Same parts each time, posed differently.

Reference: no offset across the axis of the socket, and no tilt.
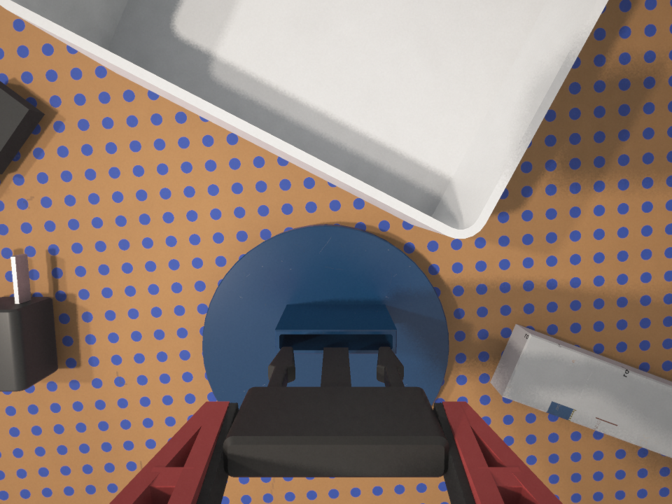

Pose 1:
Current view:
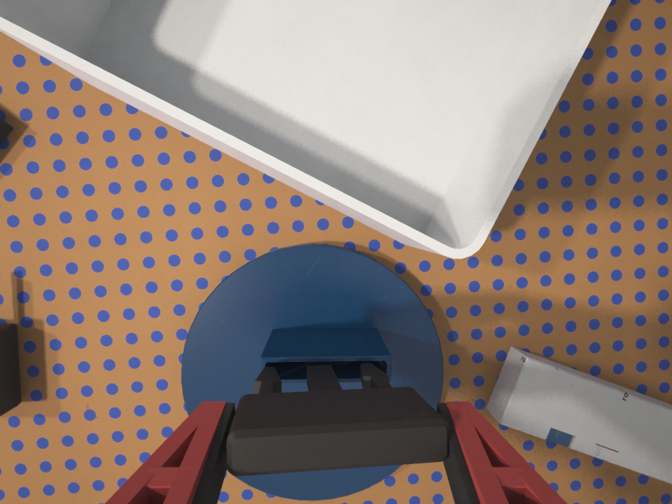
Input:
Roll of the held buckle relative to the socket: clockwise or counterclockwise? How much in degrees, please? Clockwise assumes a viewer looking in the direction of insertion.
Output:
0 deg

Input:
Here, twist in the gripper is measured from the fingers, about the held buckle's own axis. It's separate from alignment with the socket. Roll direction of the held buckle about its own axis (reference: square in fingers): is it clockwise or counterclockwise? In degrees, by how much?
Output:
Counterclockwise, 1 deg

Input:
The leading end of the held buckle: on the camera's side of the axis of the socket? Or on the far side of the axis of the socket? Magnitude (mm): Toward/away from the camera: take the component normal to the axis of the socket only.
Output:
Far side, 0.1 mm

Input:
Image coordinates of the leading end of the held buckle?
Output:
(318, 372)

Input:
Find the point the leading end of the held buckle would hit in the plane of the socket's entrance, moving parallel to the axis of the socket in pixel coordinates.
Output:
(318, 370)

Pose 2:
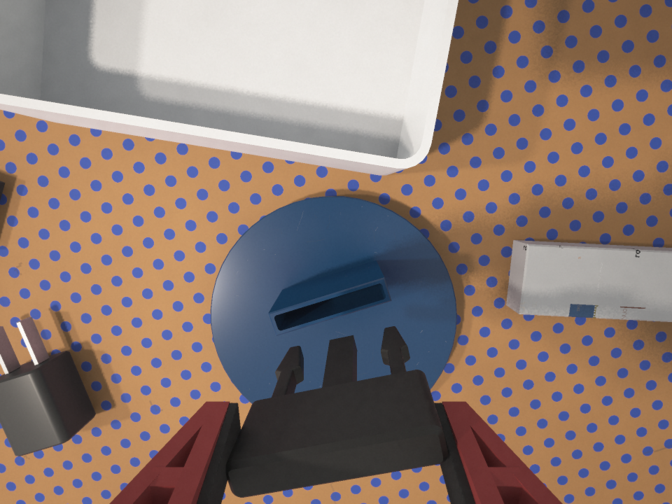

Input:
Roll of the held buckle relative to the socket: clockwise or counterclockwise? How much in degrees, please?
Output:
Clockwise, 4 deg

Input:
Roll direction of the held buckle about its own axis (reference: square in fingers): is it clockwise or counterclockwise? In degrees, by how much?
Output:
Counterclockwise, 14 deg

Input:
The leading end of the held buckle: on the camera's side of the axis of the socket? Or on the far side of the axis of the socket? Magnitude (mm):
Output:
Far side, 7.1 mm

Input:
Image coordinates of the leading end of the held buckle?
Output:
(343, 344)

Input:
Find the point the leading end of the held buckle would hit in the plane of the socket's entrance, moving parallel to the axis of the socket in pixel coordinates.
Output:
(343, 330)

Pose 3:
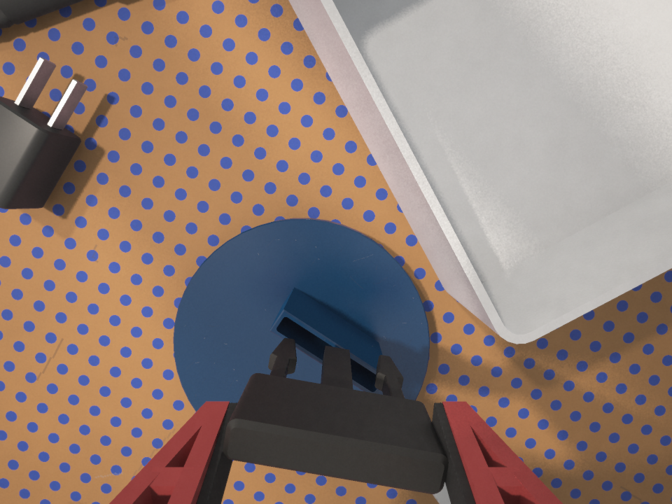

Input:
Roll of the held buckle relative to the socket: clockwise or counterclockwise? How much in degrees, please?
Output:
Counterclockwise, 23 deg

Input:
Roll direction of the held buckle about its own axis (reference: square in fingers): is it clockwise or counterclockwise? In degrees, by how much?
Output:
Clockwise, 10 deg

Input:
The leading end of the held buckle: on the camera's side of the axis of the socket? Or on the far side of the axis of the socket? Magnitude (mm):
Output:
Camera's side, 1.8 mm

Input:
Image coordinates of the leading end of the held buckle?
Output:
(336, 354)

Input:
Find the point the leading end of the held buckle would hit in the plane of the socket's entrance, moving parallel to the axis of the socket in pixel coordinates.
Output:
(336, 348)

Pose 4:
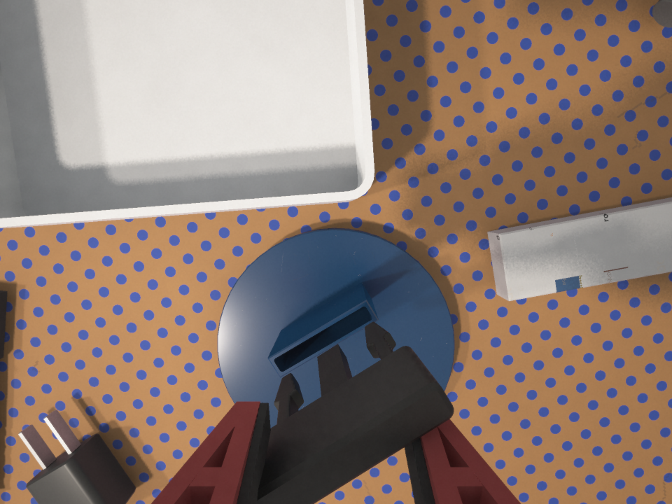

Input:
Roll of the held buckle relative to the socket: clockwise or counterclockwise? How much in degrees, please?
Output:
0 deg

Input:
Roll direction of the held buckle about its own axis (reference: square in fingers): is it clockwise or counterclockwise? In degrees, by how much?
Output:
Counterclockwise, 31 deg

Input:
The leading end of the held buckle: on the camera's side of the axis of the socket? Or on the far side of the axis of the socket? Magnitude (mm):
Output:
Camera's side, 0.9 mm

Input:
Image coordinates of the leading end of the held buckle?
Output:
(331, 356)

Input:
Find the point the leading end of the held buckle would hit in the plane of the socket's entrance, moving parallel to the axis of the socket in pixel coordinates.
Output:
(332, 337)

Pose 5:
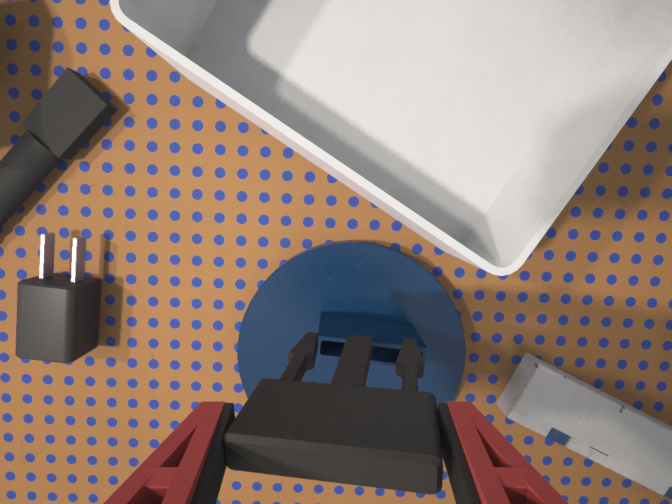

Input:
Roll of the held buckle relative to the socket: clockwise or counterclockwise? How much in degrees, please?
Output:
Counterclockwise, 7 deg

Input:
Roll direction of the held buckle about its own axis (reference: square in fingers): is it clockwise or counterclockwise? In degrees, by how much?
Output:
Counterclockwise, 1 deg

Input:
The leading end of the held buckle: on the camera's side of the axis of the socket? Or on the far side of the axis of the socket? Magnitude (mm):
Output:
Camera's side, 12.7 mm

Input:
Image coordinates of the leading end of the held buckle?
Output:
(360, 342)

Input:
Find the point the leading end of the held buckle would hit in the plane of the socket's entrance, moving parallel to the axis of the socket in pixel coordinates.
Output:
(356, 319)

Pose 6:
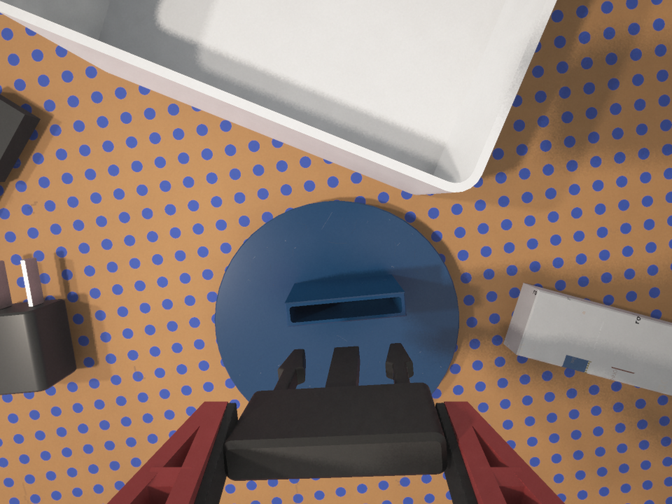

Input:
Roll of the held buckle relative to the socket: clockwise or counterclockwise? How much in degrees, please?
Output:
0 deg

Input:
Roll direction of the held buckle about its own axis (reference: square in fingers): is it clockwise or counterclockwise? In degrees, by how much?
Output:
Counterclockwise, 5 deg

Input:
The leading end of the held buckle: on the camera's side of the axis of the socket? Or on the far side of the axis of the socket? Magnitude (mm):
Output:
Far side, 9.2 mm

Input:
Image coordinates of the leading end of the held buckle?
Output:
(347, 353)

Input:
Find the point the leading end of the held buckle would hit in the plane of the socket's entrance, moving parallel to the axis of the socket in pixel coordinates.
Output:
(346, 338)

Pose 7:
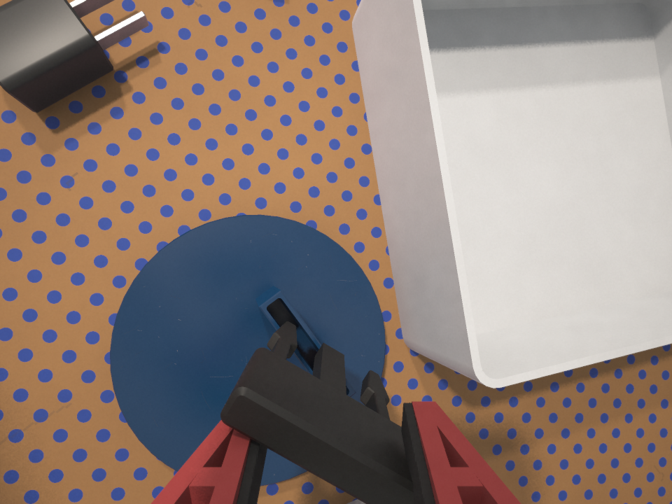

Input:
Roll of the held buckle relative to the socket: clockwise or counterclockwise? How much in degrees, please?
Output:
Counterclockwise, 23 deg

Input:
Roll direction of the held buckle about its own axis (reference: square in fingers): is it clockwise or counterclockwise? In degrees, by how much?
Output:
Clockwise, 31 deg

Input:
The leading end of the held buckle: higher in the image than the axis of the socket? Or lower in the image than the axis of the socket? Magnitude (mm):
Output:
Lower, 0.8 mm

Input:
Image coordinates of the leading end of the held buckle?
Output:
(329, 354)

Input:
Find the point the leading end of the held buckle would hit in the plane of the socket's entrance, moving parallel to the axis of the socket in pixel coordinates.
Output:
(327, 352)
